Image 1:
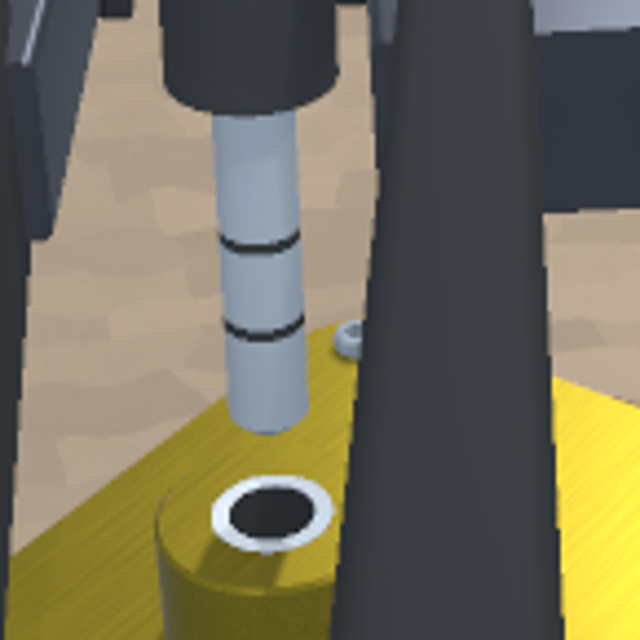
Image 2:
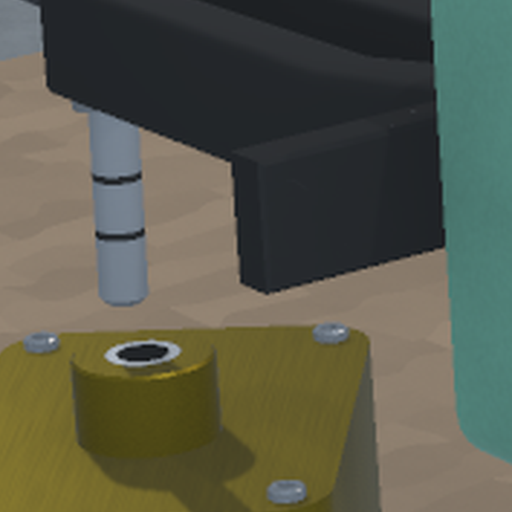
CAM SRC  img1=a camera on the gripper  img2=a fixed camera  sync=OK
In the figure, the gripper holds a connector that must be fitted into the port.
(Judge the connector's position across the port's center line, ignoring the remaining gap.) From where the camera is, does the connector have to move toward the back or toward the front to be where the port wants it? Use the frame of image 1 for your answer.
front
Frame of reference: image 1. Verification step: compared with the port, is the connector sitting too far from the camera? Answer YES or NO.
YES
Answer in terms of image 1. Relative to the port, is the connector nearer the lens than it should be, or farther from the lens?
Farther
